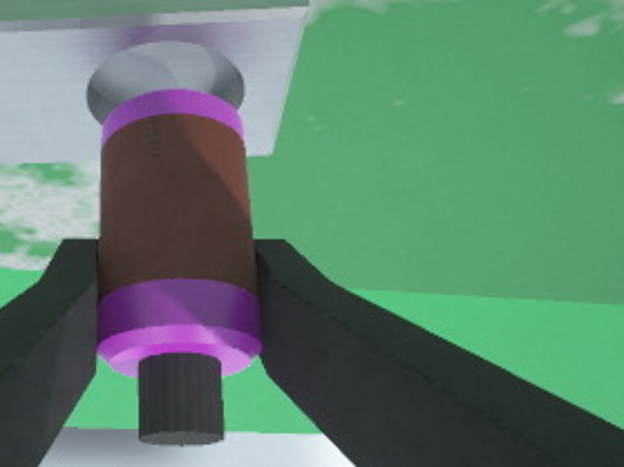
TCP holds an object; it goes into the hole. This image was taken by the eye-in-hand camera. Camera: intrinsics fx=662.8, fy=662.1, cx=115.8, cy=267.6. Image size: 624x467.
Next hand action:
It's lined up and straight, so push it straight in.
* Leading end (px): [171, 126]
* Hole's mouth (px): [164, 97]
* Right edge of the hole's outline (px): [244, 93]
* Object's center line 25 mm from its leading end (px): [175, 245]
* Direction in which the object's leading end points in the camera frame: [0.01, -0.91, 0.41]
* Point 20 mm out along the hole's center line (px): [167, 186]
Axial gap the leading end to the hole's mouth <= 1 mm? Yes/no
No
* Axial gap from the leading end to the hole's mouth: 6.8 mm
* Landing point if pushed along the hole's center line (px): [170, 97]
